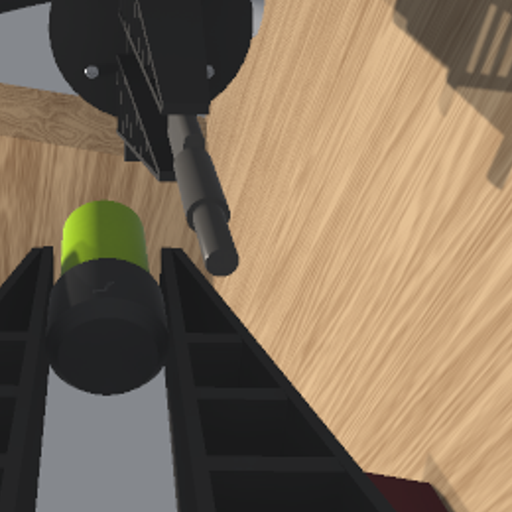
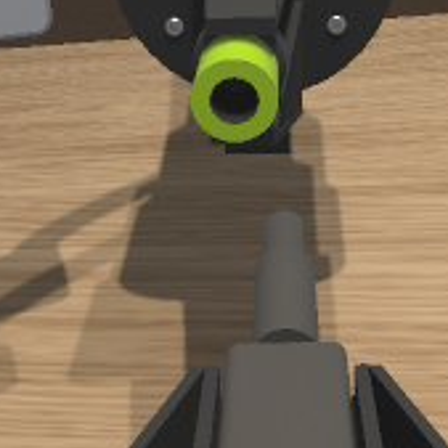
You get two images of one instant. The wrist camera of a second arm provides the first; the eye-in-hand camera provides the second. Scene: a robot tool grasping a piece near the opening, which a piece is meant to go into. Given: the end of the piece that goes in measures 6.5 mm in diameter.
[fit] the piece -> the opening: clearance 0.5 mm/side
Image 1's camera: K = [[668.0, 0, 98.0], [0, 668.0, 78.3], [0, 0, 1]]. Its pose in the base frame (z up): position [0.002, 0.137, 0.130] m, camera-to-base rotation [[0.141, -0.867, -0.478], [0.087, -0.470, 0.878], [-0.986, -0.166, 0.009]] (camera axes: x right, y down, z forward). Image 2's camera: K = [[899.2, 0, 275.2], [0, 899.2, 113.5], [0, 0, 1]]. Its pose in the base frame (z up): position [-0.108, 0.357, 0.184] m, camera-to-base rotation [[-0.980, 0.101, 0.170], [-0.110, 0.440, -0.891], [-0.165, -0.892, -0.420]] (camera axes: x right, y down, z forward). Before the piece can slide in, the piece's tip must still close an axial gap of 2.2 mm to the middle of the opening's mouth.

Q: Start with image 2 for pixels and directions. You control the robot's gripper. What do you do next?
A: Move the piece 9.1 mm left and 21.2 mm toward the camera. Then slide it straight in.
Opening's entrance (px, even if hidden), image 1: (103, 235)
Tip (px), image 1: (222, 263)
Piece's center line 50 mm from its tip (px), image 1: (185, 138)
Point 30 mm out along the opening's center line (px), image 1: (100, 153)
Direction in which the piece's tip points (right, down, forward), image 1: [0.01, 0.37, -0.93]
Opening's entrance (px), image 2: (234, 101)
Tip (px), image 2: (284, 226)
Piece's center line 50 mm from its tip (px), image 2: (287, 426)
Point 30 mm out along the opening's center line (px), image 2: (224, 177)
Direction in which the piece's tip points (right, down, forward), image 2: [0.00, -0.35, 0.94]
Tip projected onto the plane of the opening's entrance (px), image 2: (283, 220)
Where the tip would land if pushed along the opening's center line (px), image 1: (224, 270)
